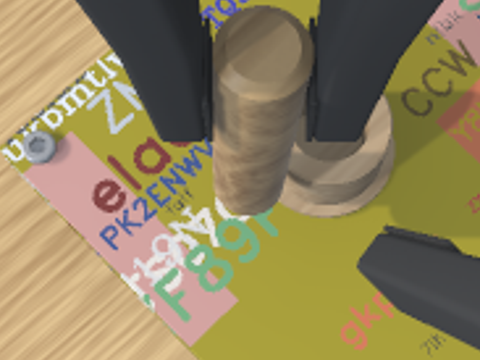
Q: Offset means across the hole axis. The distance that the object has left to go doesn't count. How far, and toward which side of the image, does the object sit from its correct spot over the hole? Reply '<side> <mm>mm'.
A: left 12.7mm
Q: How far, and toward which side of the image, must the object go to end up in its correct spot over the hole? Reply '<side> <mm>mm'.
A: right 12.7mm
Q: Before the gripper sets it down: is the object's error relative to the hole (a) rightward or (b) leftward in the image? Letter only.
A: b
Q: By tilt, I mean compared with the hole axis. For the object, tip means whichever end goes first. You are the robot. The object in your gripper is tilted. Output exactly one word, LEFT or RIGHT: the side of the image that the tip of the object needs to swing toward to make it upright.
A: RIGHT
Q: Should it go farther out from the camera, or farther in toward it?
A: Farther out from the camera, 12.7 mm.
